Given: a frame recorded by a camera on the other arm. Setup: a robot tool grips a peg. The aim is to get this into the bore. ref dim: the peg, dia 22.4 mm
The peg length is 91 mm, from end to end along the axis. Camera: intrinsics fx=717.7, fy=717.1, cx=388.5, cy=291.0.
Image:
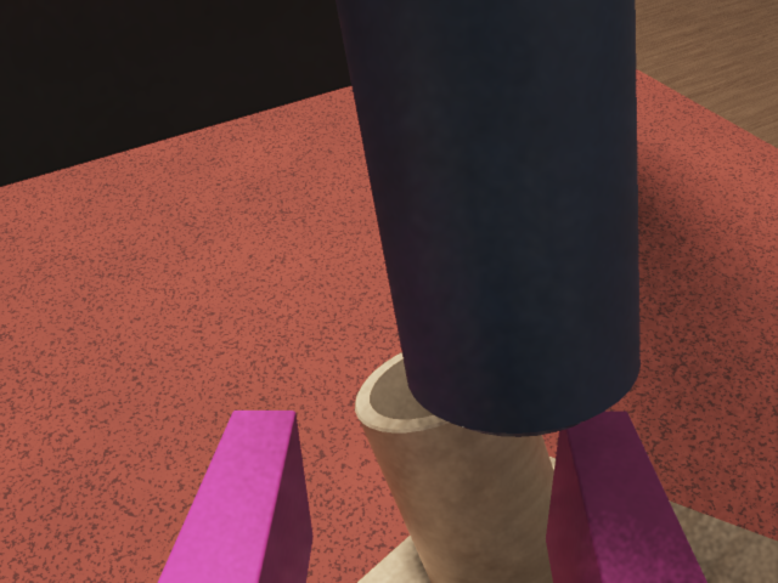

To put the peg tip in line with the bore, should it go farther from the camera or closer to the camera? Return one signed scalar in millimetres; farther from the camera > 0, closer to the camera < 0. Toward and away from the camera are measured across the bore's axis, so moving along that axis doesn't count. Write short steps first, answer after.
Tip at (521, 377), bore at (432, 377)
Gap along the axis ≈ 21.4 mm
Pushed straight in, it lands at (575, 538)
Its miss has a component of 190.0 px closer to the camera
Scale that way ≈ 4.19 px/mm
Offset = 190.0 / 4.19 = 45.3 mm
Final answer: 45.3
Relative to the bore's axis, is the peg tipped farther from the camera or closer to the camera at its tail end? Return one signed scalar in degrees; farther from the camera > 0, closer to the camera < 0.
-5
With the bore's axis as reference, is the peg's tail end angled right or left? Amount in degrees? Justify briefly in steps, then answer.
Tip at (521, 377)
30 mm back along its center line: (489, 69)
If it were straight, that would be at (422, 82)
The difference has a component of 64.0 px right
At about 12.27 px/mm, that's 64.0 / 12.27 = 5.2 mm
Its tail end leans asin(5.2 / 30) = 10° that way, so its tip points left
Final answer: Right, 10 degrees
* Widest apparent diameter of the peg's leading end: 189 px
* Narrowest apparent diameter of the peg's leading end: 106 px
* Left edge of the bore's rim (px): (369, 400)
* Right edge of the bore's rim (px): (496, 354)
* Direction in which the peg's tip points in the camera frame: [0.17, 0.88, 0.44]
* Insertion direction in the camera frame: [0.34, 0.87, 0.36]
